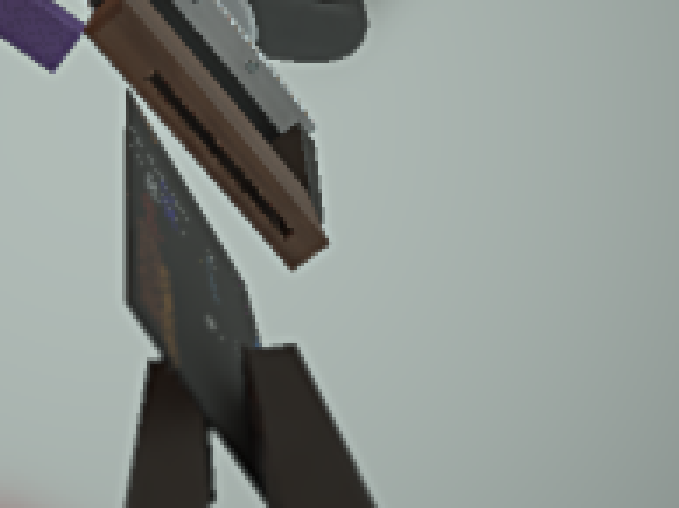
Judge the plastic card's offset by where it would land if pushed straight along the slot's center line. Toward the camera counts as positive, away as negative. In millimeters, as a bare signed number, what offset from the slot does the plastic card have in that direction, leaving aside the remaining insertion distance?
3.0
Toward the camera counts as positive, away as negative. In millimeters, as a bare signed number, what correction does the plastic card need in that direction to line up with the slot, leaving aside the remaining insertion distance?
-3.0
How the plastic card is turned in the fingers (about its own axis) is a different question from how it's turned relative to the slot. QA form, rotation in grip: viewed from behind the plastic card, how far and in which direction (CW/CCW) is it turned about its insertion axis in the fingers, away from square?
23° CCW
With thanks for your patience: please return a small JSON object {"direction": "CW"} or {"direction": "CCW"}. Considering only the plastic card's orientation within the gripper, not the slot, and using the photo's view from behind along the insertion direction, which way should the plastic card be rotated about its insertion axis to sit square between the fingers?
{"direction": "CW"}
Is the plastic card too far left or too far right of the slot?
left
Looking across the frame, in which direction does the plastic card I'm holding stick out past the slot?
To the left.
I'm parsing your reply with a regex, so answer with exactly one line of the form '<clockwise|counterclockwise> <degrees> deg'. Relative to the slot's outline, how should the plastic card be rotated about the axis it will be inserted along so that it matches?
counterclockwise 10 deg
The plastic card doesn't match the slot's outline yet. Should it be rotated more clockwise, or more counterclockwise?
It should be rotated more counterclockwise.
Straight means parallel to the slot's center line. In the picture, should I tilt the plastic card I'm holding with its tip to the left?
No
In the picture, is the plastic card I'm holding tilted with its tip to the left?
Yes
